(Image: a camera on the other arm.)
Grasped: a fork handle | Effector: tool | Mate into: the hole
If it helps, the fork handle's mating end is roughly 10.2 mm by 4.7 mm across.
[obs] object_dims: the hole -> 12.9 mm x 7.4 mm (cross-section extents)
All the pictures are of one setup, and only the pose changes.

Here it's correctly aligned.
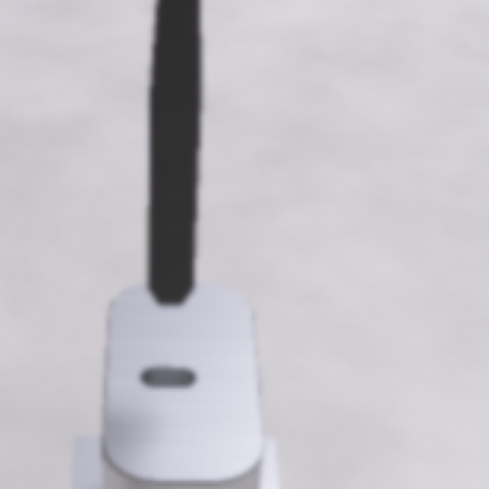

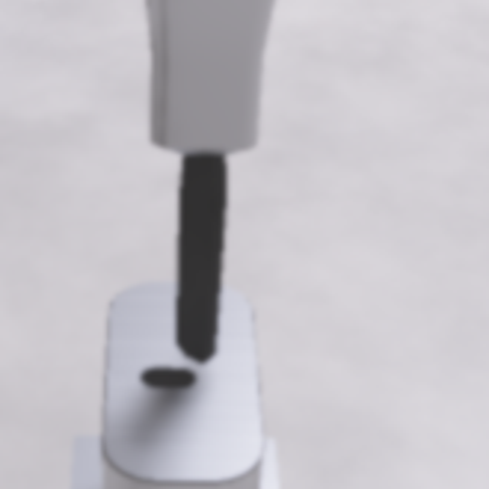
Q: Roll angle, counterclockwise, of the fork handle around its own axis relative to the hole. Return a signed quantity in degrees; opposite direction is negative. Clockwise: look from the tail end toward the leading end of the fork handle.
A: -30
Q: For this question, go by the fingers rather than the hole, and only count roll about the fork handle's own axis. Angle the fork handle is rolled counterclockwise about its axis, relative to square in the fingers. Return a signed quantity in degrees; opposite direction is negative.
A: -30
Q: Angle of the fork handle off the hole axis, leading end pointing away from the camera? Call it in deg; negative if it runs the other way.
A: +14
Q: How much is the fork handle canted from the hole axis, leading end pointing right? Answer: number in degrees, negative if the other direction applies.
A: 0
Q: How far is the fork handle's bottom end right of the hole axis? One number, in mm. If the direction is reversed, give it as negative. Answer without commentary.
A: +5.9
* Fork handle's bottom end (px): (195, 356)
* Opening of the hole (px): (168, 377)
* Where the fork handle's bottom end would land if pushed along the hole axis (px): (195, 364)
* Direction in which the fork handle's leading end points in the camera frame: [0.00, 0.50, 0.86]
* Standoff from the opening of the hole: 2.5 mm

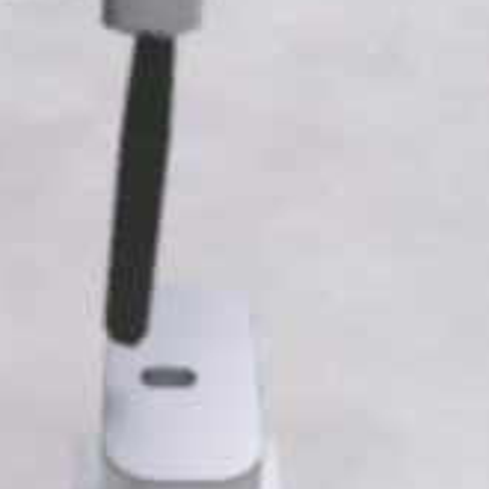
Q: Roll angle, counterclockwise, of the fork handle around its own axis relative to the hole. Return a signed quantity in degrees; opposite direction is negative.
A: -17
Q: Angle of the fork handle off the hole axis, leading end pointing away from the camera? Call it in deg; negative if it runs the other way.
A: +1
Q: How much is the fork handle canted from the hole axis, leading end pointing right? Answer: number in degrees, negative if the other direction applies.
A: -4
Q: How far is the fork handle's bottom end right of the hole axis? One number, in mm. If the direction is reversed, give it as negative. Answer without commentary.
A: -9.8
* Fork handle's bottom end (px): (124, 342)
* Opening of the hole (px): (168, 377)
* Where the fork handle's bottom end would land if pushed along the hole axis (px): (124, 376)
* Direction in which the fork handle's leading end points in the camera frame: [-0.09, 0.69, 0.72]
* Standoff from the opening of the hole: 10.1 mm

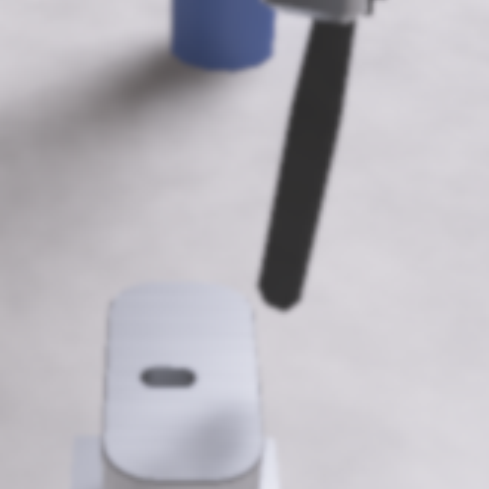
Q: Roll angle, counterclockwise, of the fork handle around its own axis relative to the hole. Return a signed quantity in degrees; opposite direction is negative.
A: -28
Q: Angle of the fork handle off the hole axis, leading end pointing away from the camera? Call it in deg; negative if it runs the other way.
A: +8
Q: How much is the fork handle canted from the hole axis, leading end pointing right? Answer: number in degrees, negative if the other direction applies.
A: -4
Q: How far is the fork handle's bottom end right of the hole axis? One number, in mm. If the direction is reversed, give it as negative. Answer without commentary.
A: +22.5
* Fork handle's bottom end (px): (276, 304)
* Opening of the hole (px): (168, 377)
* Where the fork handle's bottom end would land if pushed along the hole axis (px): (269, 378)
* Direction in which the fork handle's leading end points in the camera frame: [-0.07, 0.58, 0.81]
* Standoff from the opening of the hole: 20.9 mm

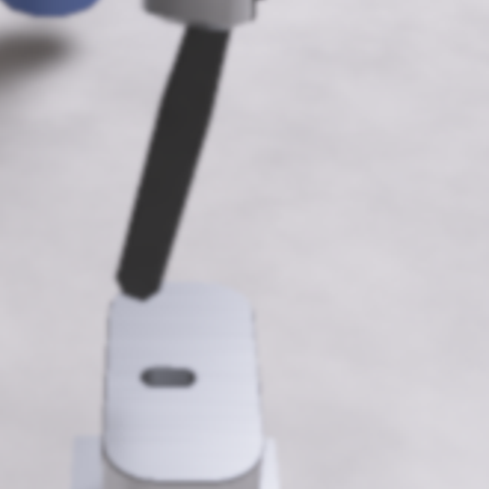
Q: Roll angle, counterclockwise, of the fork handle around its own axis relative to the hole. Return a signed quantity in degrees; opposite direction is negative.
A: -15
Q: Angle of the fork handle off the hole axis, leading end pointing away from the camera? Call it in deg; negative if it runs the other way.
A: +12
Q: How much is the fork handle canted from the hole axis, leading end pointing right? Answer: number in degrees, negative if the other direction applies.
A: -10
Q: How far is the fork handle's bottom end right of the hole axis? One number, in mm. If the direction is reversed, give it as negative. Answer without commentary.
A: -7.6
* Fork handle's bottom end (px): (134, 294)
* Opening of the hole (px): (168, 377)
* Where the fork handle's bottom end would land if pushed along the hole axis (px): (134, 374)
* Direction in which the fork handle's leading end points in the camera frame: [-0.19, 0.53, 0.82]
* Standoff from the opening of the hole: 22.7 mm

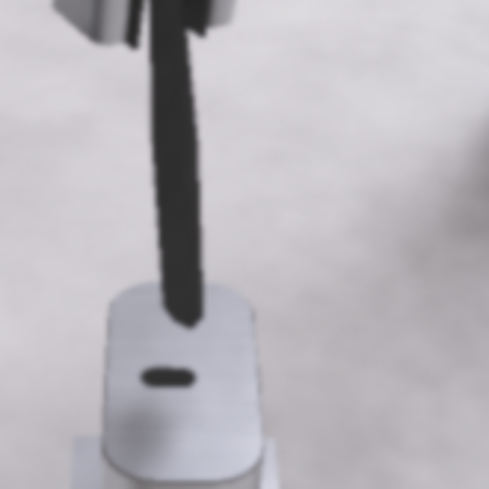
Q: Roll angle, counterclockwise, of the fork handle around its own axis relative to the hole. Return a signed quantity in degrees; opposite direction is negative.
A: -36
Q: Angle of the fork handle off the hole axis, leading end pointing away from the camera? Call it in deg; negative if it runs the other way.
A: +10
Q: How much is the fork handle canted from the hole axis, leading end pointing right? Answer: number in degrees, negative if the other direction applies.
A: +3
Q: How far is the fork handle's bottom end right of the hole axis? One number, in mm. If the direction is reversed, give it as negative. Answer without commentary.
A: +3.0
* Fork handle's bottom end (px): (183, 321)
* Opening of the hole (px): (168, 377)
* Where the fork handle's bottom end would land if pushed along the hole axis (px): (181, 377)
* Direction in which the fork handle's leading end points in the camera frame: [0.05, 0.57, 0.82]
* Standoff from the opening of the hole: 15.9 mm

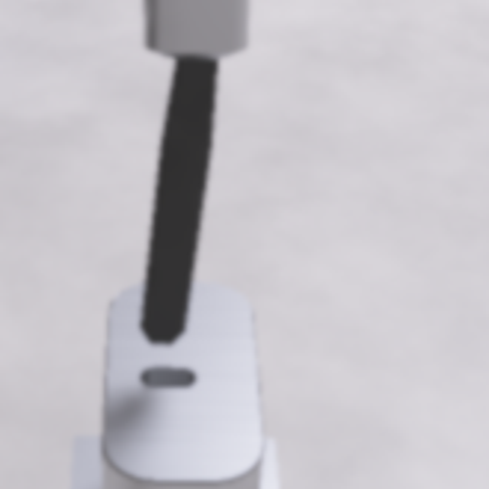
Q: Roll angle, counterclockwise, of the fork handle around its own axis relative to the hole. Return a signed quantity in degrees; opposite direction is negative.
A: 0
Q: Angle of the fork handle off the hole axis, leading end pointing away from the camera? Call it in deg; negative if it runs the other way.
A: +5
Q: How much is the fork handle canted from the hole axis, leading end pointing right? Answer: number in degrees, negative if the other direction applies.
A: -4
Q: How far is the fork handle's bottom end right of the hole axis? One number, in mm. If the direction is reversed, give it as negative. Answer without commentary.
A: -1.8
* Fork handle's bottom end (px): (161, 340)
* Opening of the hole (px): (168, 377)
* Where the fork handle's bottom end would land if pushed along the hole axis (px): (160, 375)
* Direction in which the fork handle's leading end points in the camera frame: [-0.09, 0.63, 0.77]
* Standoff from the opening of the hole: 10.0 mm

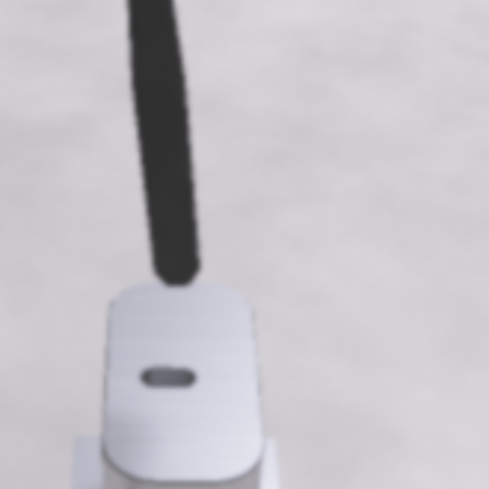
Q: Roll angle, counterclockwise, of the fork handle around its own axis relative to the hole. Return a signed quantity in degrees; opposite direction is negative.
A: 0
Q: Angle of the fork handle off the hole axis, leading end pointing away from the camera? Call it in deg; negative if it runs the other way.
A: +9
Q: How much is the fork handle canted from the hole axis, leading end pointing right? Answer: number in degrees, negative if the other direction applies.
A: +5
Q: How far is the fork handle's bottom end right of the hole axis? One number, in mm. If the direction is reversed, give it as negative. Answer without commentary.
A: +1.5
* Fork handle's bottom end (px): (178, 282)
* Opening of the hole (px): (168, 377)
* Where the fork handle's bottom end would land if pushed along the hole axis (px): (175, 377)
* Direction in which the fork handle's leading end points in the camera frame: [0.08, 0.58, 0.81]
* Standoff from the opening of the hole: 26.7 mm
